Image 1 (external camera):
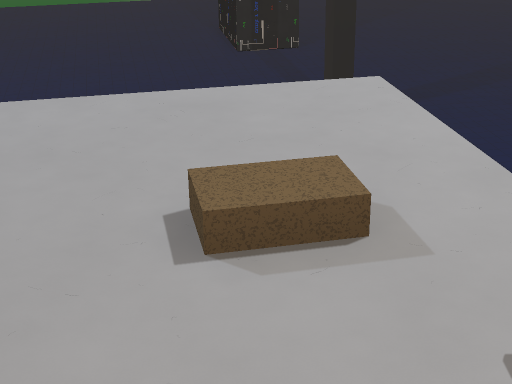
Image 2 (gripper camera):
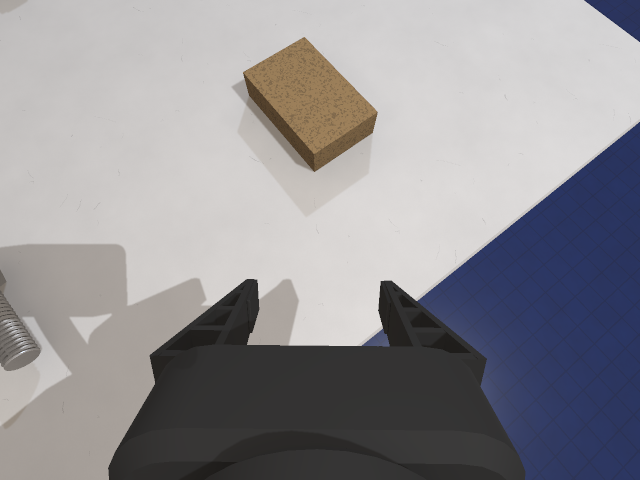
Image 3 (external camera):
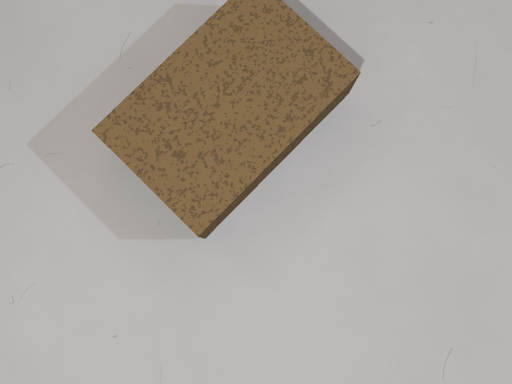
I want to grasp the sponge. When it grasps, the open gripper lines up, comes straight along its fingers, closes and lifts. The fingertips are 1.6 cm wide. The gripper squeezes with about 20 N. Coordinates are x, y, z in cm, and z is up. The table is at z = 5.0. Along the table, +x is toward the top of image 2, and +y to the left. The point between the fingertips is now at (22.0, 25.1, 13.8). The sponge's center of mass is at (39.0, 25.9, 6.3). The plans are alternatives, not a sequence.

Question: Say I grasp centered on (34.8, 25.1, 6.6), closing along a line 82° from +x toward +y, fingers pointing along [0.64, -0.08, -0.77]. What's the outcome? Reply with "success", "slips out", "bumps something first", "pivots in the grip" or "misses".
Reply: slips out

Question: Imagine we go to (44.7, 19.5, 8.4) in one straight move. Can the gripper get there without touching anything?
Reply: Yes.

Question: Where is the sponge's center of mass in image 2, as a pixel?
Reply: (309, 103)
